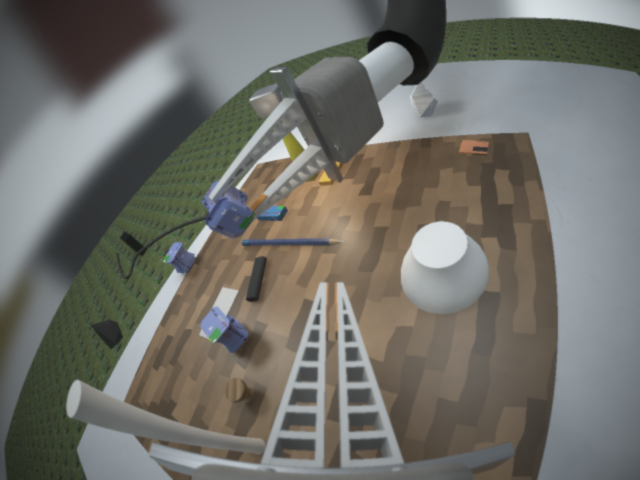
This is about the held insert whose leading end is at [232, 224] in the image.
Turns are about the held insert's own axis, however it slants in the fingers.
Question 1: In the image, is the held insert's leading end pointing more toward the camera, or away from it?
toward

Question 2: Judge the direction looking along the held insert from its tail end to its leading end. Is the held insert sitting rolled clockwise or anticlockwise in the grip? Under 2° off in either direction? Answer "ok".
clockwise

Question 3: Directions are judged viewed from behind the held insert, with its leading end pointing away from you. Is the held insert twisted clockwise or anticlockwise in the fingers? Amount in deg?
clockwise, 19°

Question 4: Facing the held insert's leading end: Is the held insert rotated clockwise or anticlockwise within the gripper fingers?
anticlockwise

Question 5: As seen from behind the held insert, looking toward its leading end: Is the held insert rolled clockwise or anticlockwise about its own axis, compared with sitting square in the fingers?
clockwise
